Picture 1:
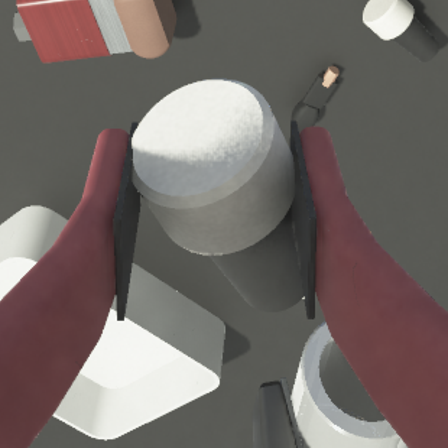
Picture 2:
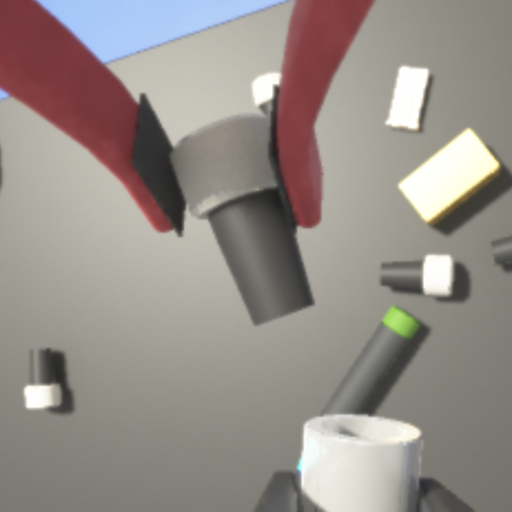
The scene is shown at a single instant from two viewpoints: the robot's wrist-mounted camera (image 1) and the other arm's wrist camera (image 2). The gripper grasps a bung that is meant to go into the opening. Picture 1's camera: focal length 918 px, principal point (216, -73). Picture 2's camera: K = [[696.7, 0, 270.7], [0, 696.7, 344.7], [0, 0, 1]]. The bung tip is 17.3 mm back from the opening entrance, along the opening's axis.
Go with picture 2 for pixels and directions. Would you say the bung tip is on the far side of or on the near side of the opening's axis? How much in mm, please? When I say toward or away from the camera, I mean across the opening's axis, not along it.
far side, 6.9 mm
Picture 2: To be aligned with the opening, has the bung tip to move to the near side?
yes
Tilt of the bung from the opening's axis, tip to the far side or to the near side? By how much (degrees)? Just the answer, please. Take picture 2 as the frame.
near side, 2°
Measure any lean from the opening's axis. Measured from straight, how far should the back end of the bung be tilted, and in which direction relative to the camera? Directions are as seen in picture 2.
2°, toward the camera
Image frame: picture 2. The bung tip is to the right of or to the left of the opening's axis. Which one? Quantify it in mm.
left, 14.6 mm
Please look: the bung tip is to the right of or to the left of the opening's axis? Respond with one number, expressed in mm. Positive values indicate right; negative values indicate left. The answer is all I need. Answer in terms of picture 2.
-14.6
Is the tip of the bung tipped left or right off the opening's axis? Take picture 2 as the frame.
right
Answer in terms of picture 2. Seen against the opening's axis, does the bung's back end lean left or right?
left
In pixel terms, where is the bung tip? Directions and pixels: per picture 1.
(275, 274)
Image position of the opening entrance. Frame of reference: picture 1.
(365, 373)
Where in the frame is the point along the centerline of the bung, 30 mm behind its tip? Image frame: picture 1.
(205, 149)
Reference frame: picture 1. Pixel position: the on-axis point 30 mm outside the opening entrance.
(405, 261)
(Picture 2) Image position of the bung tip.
(284, 315)
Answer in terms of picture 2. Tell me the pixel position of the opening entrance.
(363, 427)
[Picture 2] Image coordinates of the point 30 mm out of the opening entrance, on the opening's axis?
(376, 245)
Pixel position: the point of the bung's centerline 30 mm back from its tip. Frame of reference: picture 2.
(225, 151)
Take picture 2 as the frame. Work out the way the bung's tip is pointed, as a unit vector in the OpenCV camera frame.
[0.34, 0.94, 0.05]
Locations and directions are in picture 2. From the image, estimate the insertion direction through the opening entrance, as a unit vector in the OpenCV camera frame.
[-0.06, 0.99, 0.12]
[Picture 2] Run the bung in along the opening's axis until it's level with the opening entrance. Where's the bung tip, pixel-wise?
(278, 412)
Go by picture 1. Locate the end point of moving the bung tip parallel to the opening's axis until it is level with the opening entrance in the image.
(263, 335)
